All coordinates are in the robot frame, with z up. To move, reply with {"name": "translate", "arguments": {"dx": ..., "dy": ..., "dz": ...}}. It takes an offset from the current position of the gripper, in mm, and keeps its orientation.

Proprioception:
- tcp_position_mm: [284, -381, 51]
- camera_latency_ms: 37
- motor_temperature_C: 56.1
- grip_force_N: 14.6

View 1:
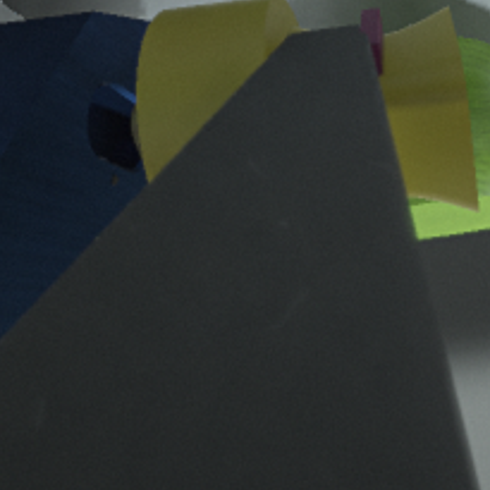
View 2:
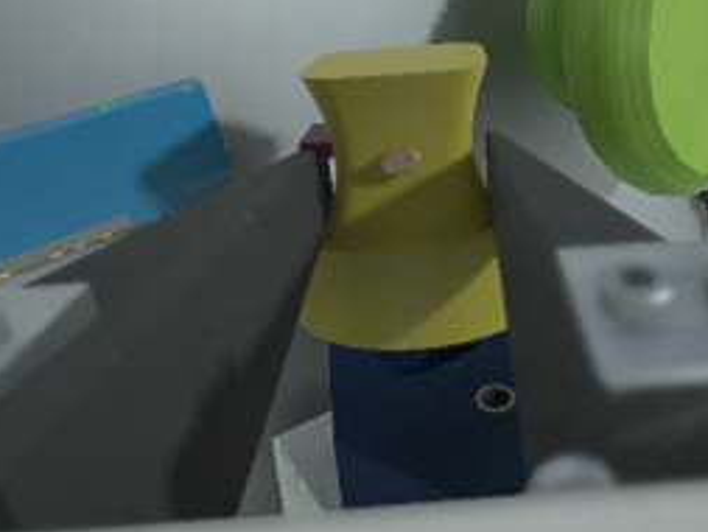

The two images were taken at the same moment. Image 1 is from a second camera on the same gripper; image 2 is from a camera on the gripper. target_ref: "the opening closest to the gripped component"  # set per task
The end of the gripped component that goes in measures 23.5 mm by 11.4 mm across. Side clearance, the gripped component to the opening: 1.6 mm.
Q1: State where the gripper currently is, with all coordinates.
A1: [284, -381, 51]
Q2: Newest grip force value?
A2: 14.6 N
